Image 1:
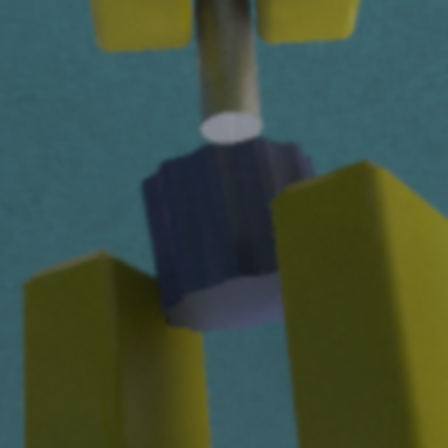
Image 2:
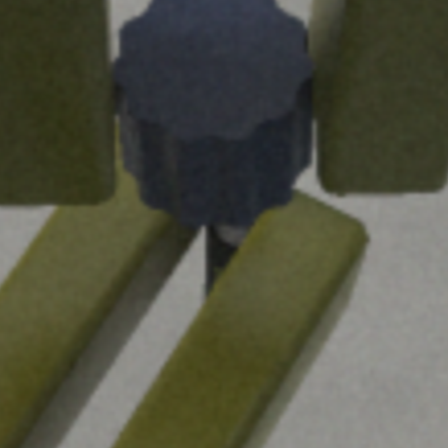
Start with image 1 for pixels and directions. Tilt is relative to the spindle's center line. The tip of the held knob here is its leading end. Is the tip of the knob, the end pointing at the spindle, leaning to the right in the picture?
No
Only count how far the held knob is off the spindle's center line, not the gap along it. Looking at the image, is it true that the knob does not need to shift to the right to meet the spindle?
No
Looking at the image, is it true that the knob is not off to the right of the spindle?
Yes
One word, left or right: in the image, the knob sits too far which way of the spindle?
left
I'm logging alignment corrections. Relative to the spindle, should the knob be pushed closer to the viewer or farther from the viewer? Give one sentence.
It should be pushed farther from the viewer.
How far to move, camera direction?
11.5 mm away from the camera.
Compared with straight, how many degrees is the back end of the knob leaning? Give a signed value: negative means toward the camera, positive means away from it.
+7°
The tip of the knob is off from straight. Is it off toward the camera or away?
toward
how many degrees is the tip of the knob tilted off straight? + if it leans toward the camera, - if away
+7°
